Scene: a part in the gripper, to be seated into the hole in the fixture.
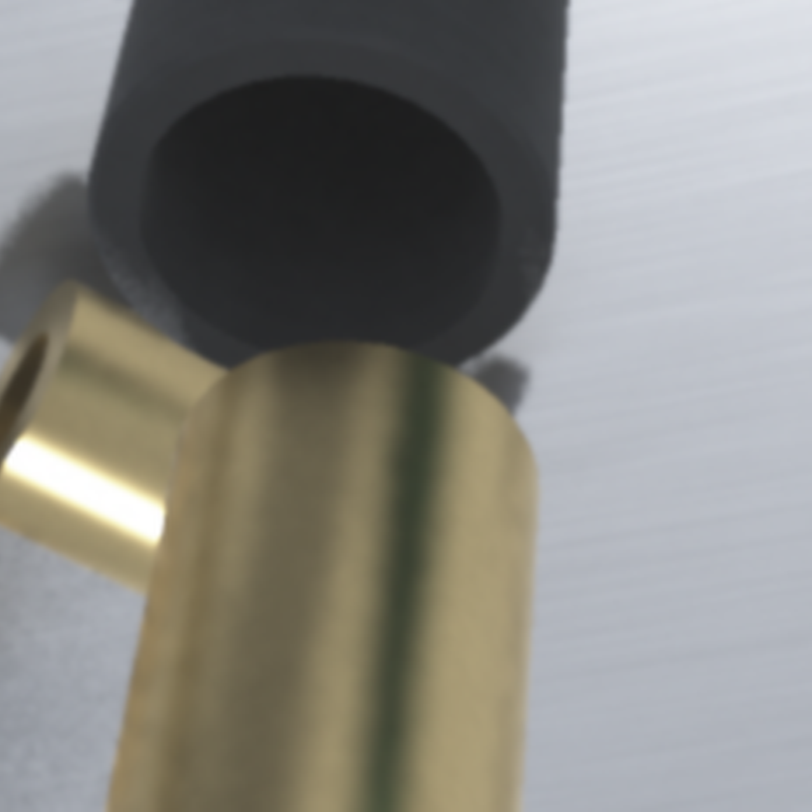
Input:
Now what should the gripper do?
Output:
Move the part 3.1 mm left and 7.4 mm towards the camera. Then slide it straight in.
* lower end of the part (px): (356, 480)
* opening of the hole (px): (319, 222)
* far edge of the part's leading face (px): (337, 609)
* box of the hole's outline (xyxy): [137, 75, 503, 361]
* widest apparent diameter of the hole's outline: 368 px
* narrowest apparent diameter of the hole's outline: 281 px
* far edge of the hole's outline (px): (301, 358)
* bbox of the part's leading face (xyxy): [174, 341, 539, 611]
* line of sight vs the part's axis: 46°
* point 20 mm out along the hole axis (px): (266, 568)
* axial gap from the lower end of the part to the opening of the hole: 7.5 mm
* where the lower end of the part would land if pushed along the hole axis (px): (371, 357)
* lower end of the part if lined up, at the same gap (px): (301, 341)
